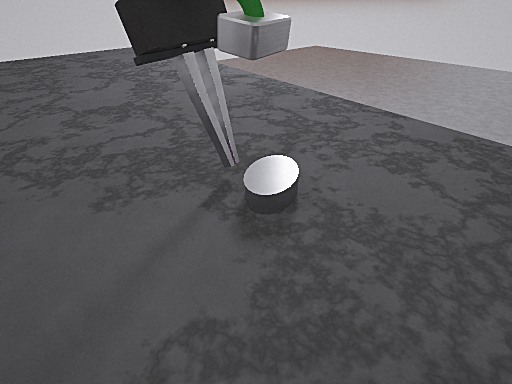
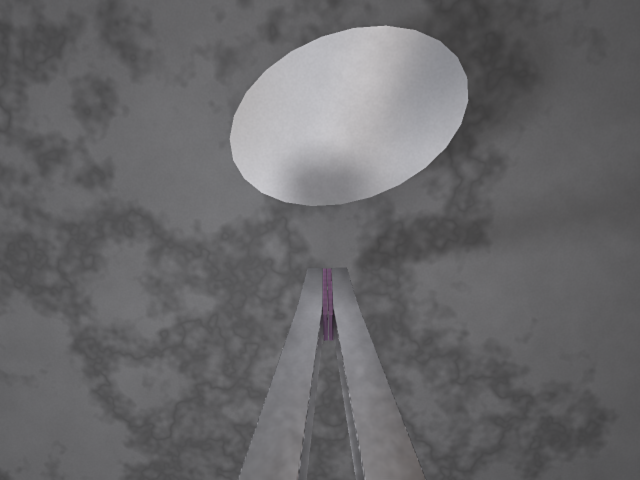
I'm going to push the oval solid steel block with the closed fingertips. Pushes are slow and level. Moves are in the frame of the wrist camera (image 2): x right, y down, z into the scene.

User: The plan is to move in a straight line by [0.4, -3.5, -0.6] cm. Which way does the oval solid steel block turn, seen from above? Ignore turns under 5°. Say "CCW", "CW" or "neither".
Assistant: neither

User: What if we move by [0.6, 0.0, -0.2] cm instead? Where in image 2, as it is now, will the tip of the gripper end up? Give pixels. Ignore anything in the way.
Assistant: [345, 280]

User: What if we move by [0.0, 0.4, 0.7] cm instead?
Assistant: [327, 287]

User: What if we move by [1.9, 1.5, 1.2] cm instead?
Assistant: [375, 314]

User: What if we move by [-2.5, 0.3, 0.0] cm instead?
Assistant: [256, 289]
